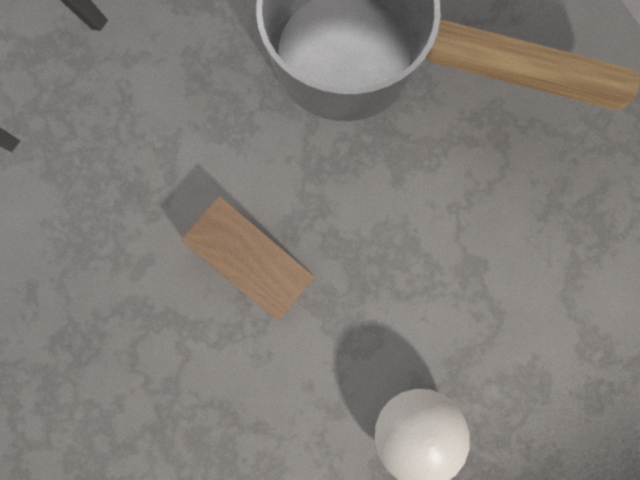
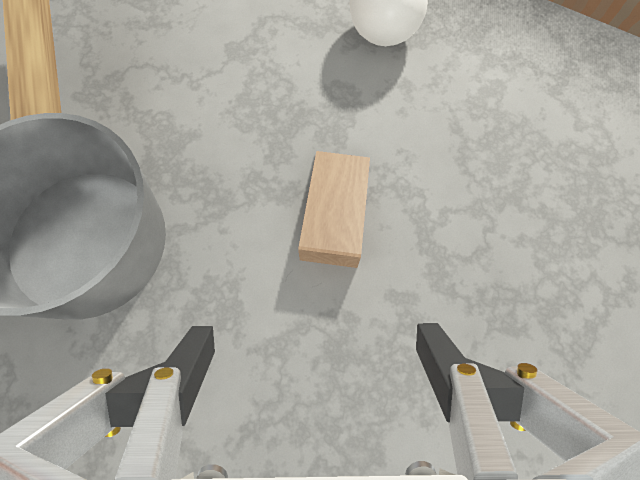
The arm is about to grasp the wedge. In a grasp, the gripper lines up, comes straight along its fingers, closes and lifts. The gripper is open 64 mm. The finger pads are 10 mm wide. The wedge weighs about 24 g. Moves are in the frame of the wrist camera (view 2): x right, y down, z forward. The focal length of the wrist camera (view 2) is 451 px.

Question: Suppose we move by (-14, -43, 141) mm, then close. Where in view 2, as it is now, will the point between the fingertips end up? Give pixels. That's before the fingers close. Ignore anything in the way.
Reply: (295, 221)

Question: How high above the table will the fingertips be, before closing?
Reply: 13 mm

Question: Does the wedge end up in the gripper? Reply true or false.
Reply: false

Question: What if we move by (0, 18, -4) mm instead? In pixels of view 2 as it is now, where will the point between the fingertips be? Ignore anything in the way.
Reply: (315, 398)

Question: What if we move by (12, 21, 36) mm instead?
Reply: (346, 370)

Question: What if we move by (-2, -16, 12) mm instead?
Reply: (309, 285)

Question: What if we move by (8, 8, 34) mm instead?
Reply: (337, 341)

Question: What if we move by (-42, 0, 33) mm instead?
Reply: (208, 319)

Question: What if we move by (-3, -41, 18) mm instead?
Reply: (306, 212)

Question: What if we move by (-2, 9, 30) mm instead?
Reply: (310, 344)
